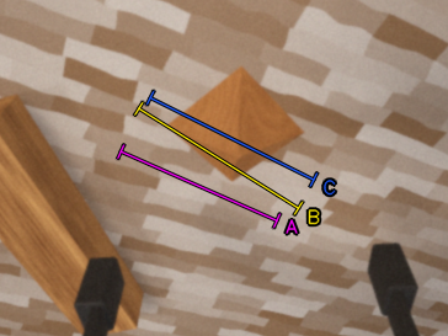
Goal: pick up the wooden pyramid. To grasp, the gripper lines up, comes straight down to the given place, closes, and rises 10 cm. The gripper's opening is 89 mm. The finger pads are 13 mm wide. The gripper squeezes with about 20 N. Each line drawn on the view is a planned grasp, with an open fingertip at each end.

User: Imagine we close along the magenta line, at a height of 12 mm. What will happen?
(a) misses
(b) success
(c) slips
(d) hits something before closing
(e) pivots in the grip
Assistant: a
